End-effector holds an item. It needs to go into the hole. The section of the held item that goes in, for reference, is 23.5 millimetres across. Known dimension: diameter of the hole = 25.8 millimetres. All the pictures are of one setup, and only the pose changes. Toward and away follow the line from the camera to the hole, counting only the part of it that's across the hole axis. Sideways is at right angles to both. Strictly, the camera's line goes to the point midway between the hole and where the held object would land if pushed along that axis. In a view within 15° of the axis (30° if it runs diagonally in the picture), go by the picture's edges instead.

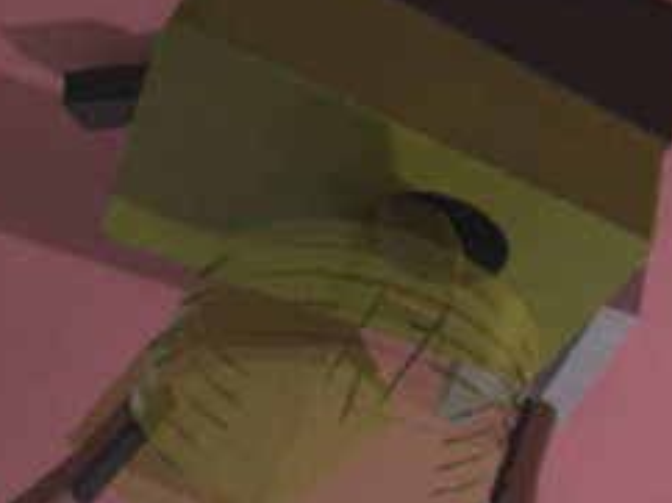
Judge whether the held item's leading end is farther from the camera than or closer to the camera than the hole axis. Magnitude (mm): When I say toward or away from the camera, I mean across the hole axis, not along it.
closer, 0.8 mm
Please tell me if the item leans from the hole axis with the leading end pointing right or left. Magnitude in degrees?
left, 1.0 deg

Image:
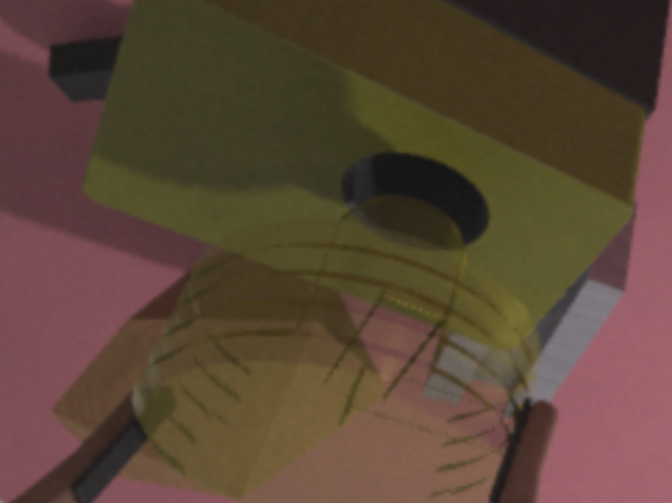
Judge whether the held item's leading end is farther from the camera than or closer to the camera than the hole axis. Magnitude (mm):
0.0 mm
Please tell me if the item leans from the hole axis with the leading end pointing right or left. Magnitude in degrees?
0.0 deg
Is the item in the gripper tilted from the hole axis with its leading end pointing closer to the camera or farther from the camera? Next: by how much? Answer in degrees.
0.0 deg

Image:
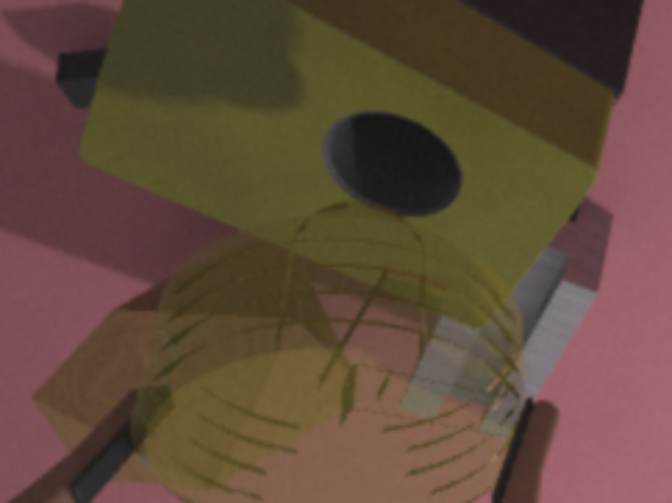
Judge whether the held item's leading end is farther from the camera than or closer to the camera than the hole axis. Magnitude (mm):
closer, 0.3 mm
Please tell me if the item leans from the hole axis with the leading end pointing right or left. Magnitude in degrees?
left, 12.7 deg

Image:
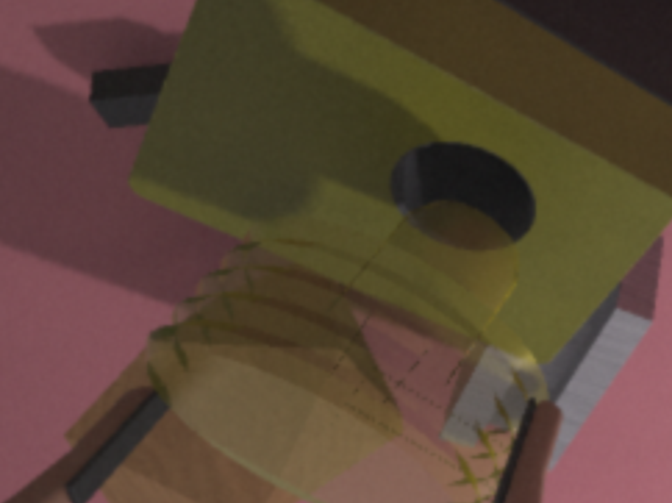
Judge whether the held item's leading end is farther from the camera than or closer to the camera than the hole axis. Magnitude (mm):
farther, 0.3 mm
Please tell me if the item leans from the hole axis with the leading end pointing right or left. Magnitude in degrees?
right, 14.7 deg
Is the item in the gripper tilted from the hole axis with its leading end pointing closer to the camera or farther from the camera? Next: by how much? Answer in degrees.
closer, 15.6 deg

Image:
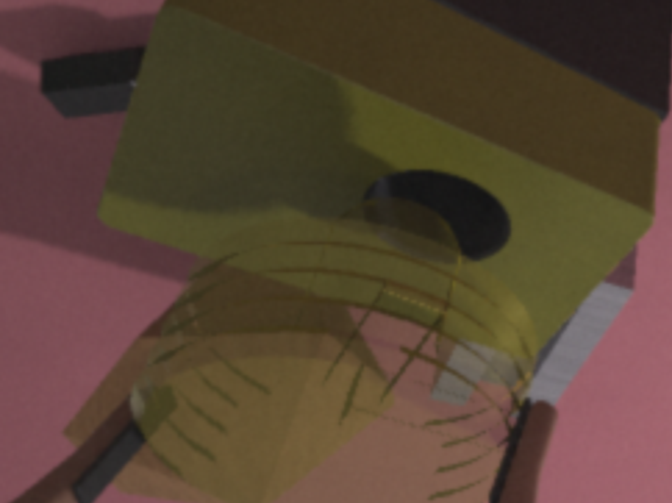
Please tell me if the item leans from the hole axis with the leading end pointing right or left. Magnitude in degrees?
right, 1.7 deg
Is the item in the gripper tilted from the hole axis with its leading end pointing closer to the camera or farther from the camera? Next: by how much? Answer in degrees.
farther, 2.3 deg
